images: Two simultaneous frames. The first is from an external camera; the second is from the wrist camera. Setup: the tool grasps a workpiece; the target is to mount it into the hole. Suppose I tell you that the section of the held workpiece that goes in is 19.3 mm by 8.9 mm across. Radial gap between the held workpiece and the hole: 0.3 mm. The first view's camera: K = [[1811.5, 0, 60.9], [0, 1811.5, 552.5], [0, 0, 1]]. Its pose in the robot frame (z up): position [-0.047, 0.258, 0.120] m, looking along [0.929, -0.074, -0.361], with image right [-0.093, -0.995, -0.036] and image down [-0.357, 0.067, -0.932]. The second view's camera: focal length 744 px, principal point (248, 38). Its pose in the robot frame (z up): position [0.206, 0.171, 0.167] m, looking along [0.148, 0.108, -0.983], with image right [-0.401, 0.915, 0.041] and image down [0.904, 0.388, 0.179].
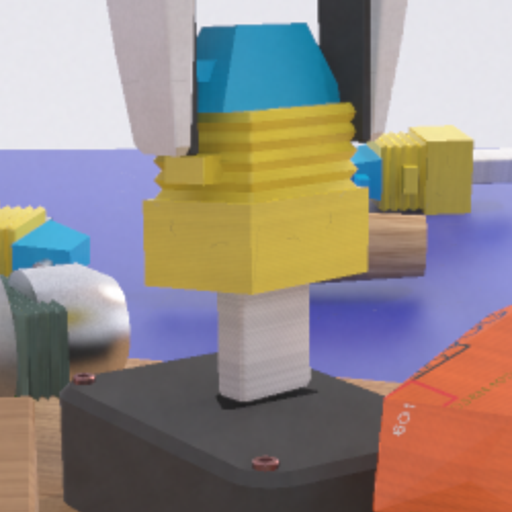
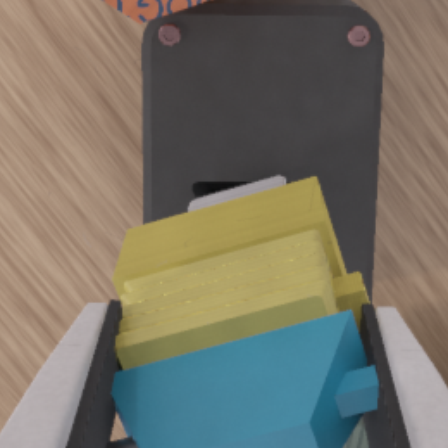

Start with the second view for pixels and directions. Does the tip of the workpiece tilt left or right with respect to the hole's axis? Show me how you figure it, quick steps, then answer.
Tip at (242, 206)
50 mm back along its center line: (239, 391)
If it were straight, that would be at (255, 362)
The difference has a component of 18.8 px left
At about 7.74 px/mm, that's 18.8 / 7.74 = 2.4 mm
Its rear end leans asin(2.4 / 50) = 3° that way, so its tip points right
Final answer: right
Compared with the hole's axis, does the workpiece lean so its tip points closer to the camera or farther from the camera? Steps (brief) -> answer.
If it were straight, the workpiece would be seen about 23° from end-on
It's seen about 28° from end-on
Its rear end leans 28 - 23 = 5° farther from the camera, so its tip points closer to the camera
Final answer: closer
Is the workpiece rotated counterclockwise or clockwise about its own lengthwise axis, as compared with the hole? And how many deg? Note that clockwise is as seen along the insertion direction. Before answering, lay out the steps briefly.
Across its tip, its midline runs from (199, 218) to (286, 194)
Matched to the hole, that would run from (197, 205) to (288, 207)
So it's rolled about 18° counterclockwise
Final answer: 18 degrees counterclockwise
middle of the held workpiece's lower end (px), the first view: (258, 390)
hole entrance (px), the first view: (259, 395)
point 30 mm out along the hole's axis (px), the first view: (259, 225)
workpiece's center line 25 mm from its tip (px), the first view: (257, 248)
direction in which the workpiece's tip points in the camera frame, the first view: [0.04, 0.96, 0.27]
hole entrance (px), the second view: (242, 204)
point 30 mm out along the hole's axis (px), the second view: (248, 281)
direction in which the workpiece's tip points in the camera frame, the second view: [0.00, -0.26, 0.96]
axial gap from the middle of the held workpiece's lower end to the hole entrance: 0.8 mm
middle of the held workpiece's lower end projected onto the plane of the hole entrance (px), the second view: (242, 204)
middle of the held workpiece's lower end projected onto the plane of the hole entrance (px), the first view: (258, 395)
